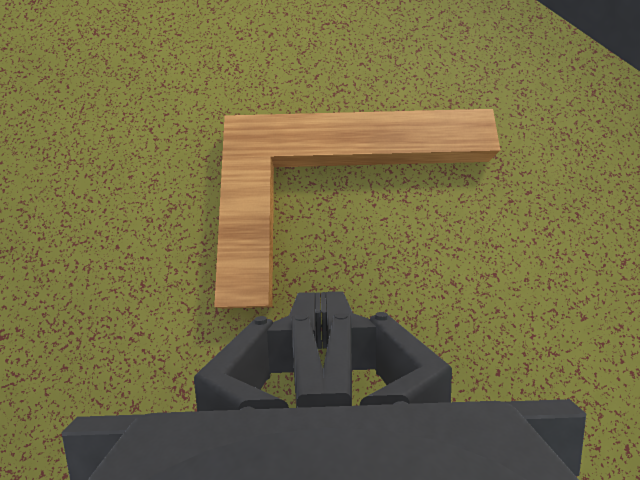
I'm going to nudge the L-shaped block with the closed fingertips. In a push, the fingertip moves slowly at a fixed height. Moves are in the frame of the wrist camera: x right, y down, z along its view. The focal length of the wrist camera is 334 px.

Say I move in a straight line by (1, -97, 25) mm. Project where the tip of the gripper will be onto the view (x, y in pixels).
(322, 128)

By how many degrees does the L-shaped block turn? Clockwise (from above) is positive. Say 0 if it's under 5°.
0
